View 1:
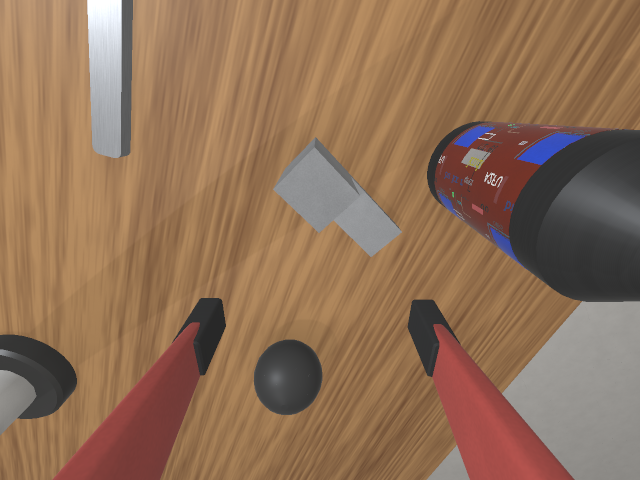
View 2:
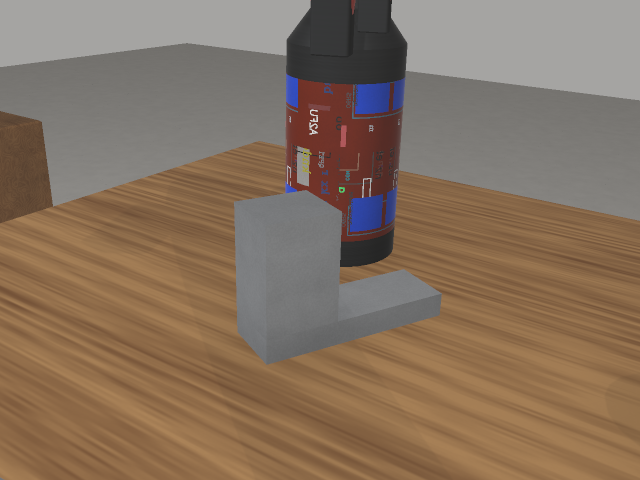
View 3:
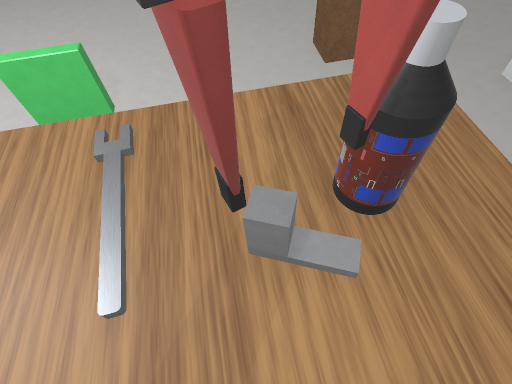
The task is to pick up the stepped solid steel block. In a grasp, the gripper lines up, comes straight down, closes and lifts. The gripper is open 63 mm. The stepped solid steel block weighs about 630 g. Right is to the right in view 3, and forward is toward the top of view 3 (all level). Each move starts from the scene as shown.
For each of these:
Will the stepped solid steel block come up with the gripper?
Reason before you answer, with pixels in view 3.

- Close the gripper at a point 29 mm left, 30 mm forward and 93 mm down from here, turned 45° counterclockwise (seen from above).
Open fingertips: (240, 249) and (261, 184)
Their height above the table: 34 mm
Way in: clear.
The fingers overlap it by 28 mm from their tips.
Width at the pads: 29 mm
Once gripped, the pads press on it head-on.
Weight: about 630 g
Center of mass: (284, 232), 27 mm horizontally from the middle of where it's gripped
The pads can hold that.
Answer: Yes.

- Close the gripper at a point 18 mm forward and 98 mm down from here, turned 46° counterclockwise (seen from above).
Open fingertips: (279, 267) and (293, 198)
Their height above the table: 29 mm
Way in: clear.
The fingers overlap it by 32 mm from their tips.
Width at the pads: 29 mm
Once gripped, the pads press on it head-on.
Weight: about 630 g
Center of mass: (284, 232), 4 mm horizontally from the middle of where it's gripped
The pads can hold that.
Answer: Yes.

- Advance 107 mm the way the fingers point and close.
Open fingertips: (254, 275) and (321, 236)
Their height above the table: 20 mm
Way in: clear.
The fingers overlap it by 41 mm from their tips.
They meet a corner or a slope.
That's too steep for friction to hold.
Answer: No.

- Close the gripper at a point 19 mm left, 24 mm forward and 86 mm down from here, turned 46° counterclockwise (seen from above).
Open fingertips: (253, 253) and (271, 184)
Their height above the table: 41 mm
Way in: clear.
The fingers overlap it by 21 mm from their tips.
Width at the pads: 29 mm
Once gripped, the pads press on it head-on.
Weight: about 630 g
Center of mass: (284, 232), 17 mm horizontally from the middle of where it's gripped
The pads can hold that.
Answer: Yes.

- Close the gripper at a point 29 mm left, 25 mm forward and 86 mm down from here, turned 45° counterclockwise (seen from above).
Open fingertips: (238, 251) and (260, 184)
Their height above the table: 41 mm
Way in: clear.
The fingers overlap it by 20 mm from their tips.
Width at the pads: 29 mm
Once gripped, the pads press on it head-on.
Weight: about 630 g
Center of mass: (284, 232), 27 mm horizontally from the middle of where it's gripped
The pads can hold that.
Answer: Yes.

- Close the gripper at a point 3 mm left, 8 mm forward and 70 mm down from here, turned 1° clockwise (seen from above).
Open fingertips: (246, 244) and (323, 204)
Their height above the table: 57 mm
Way in: clear.
The fingers overlap it by 4 mm from their tips.
They meet a corner or a slope.
That's too steep for friction to hold.
Answer: No.
